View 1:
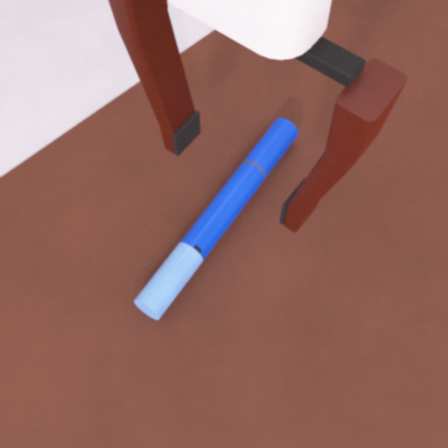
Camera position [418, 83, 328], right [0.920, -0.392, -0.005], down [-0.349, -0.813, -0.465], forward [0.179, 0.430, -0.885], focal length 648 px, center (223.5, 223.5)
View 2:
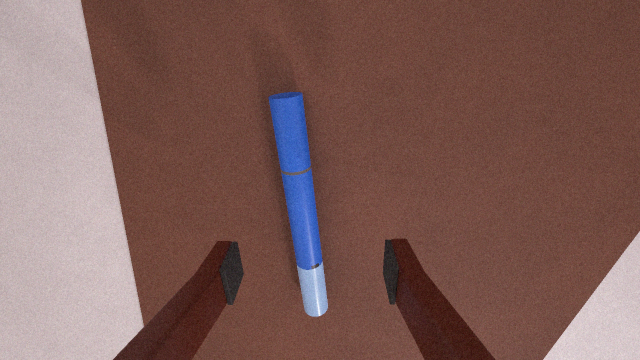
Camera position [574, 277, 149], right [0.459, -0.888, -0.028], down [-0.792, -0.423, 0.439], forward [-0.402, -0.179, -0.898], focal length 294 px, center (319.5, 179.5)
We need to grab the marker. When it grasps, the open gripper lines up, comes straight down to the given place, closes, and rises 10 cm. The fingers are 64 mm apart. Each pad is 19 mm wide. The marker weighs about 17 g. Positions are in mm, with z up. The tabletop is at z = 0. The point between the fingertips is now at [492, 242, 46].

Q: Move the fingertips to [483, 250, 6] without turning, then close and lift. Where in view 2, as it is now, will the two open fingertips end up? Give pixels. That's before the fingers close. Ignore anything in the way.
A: [240, 217] and [350, 215]

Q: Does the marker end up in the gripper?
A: Yes

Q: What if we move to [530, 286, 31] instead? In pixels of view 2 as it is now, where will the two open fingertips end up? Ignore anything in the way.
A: [184, 133] and [336, 128]

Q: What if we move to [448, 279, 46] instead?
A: [137, 291] and [266, 290]

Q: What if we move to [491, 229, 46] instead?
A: [265, 269] and [406, 268]

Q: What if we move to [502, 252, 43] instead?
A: [228, 229] and [373, 227]

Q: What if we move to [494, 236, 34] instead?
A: [261, 243] and [392, 241]

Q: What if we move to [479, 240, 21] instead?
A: [247, 243] and [364, 242]

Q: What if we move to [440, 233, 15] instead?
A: [238, 287] and [341, 286]
